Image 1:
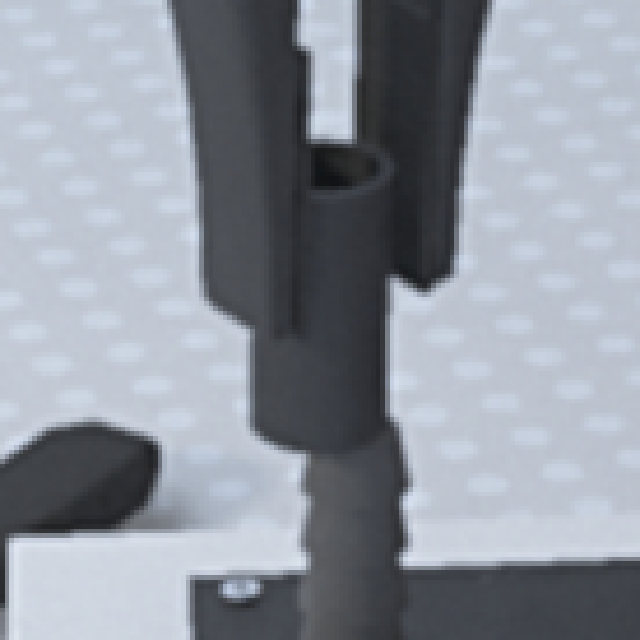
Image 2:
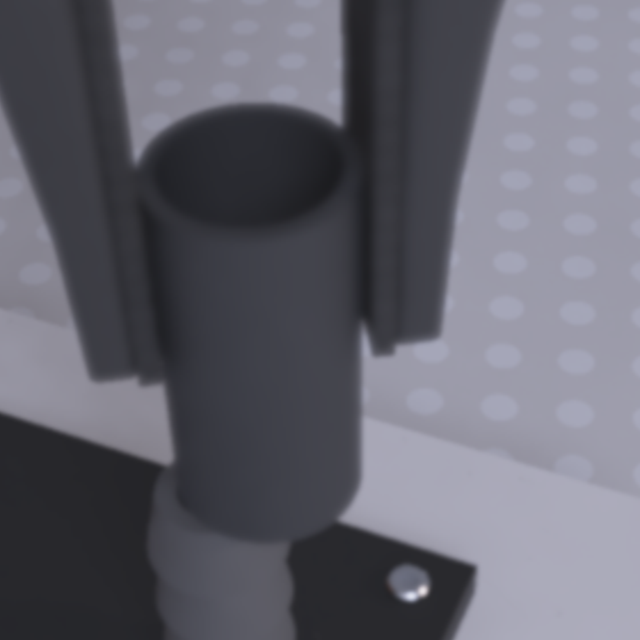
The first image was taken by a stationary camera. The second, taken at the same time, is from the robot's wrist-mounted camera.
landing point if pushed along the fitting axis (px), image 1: (318, 438)
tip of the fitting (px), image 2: (212, 489)
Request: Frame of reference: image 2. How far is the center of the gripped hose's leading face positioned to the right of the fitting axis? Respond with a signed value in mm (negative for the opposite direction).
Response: 5
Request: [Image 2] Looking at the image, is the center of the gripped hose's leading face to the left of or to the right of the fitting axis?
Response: right
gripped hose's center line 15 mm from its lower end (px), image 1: (320, 296)
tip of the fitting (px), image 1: (356, 428)
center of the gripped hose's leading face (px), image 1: (318, 424)
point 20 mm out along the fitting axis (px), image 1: (359, 258)
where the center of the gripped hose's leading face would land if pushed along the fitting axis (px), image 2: (270, 487)
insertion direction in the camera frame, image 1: [-0.04, 0.95, 0.32]
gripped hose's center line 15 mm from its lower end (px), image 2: (260, 336)
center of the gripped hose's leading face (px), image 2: (269, 473)
